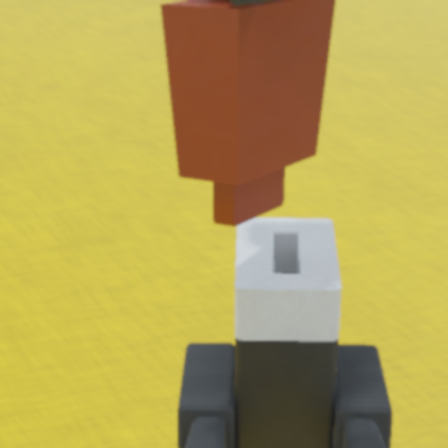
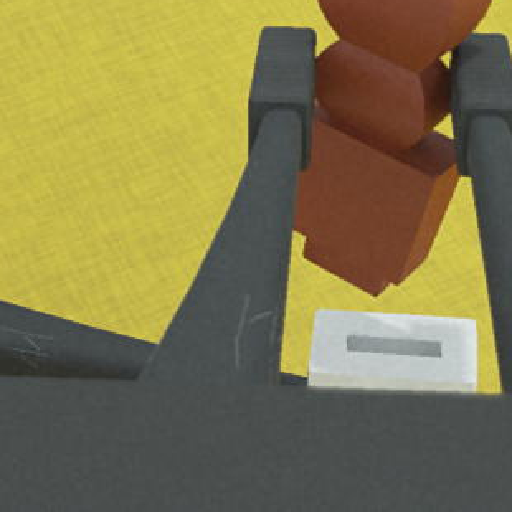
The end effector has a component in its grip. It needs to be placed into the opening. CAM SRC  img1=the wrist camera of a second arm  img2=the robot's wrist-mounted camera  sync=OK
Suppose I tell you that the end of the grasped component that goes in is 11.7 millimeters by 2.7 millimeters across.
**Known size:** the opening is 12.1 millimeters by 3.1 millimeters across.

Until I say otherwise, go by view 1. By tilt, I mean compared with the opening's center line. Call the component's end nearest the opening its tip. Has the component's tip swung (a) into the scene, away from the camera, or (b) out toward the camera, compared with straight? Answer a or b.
b

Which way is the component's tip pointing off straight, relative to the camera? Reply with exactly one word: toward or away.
toward

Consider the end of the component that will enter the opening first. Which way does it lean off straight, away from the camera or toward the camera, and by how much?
Toward the camera, 8°

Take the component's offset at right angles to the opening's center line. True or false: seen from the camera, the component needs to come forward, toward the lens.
False

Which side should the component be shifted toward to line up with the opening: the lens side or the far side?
the far side

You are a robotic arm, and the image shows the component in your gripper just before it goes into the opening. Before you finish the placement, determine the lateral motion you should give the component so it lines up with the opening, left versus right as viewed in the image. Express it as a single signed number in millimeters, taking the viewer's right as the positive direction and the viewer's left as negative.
+4.4 mm

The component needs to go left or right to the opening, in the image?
Right

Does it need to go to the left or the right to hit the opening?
right
